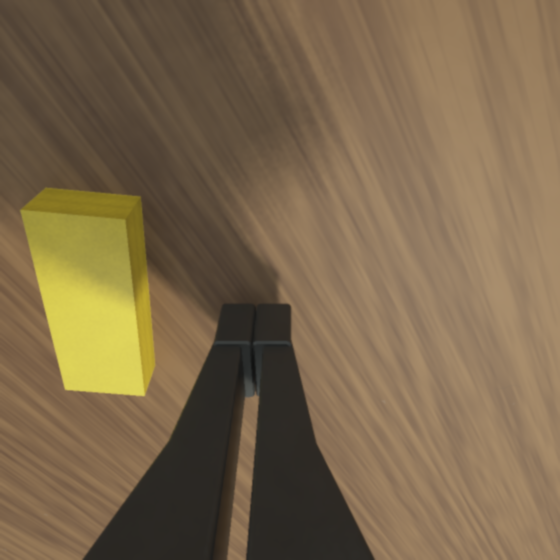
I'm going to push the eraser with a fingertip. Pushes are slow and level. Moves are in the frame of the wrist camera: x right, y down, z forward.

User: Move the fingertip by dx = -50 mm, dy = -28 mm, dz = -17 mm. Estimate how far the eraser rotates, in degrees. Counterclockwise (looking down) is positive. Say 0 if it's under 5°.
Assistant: 41

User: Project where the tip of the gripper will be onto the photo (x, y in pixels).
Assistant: (52, 225)

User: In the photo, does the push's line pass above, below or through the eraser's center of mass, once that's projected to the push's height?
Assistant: Above it
